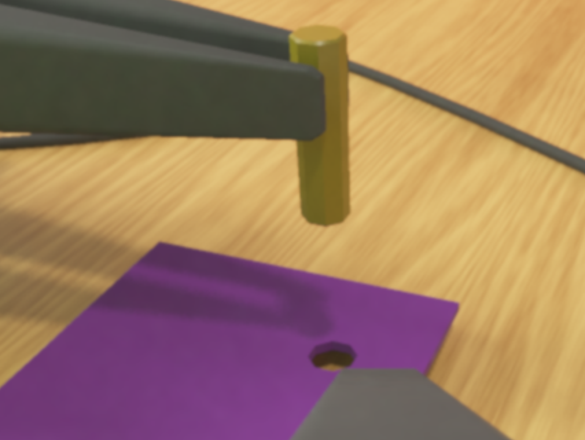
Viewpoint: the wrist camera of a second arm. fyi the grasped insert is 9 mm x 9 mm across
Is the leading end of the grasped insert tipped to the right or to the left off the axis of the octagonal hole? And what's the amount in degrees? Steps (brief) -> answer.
Leading end at [325, 215]
30 mm back along its center line: [318, 52]
If it were straight, that would be at [319, 52]
The difference has a component of 0.3 px to the left
At about 5.91 px/mm, that's 0.3 / 5.91 = 0.1 mm
Its top leans asin(0.1 / 30) = 0° that way
=> 0 deg
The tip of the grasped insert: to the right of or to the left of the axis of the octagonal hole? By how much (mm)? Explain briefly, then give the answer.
Leading end at [325, 215], octagonal hole at [332, 355]
Gap along the axis ≈ 33.9 mm
Pushed straight in, it lands at [331, 355]
Its miss has a component of 1.1 px to the left
Scale that way ≈ 4.47 px/mm
Offset = 1.1 / 4.47 = 0.2 mm
=> Left, 0.2 mm
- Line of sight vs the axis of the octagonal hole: 53 deg
